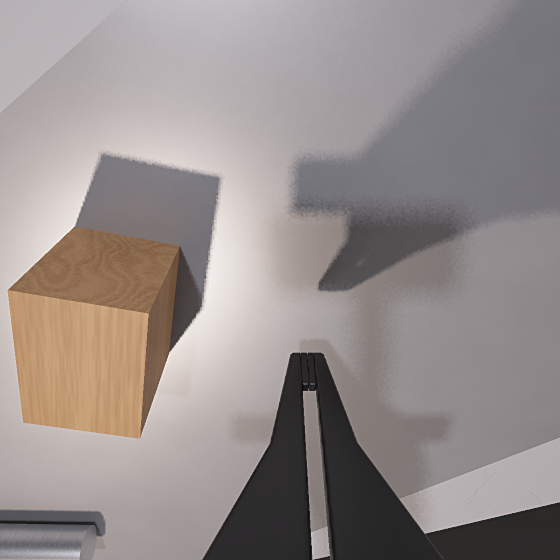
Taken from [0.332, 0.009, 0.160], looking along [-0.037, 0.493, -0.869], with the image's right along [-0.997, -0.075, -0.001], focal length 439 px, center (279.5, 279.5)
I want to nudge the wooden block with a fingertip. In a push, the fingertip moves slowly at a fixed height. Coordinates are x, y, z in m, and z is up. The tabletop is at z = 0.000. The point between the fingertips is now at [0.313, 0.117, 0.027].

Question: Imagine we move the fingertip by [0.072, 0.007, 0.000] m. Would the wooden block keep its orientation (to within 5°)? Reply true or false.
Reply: false

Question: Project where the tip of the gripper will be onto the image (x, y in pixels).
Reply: [118, 359]

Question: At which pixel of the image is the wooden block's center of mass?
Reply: [106, 329]

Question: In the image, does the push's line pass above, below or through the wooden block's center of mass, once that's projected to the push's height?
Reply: Below it

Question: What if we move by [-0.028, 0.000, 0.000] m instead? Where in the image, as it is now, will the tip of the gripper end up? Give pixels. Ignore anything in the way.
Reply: [378, 359]

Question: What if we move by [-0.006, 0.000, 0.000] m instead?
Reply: [323, 356]

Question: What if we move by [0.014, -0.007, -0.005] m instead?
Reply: [271, 332]

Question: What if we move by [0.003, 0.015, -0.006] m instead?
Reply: [294, 372]
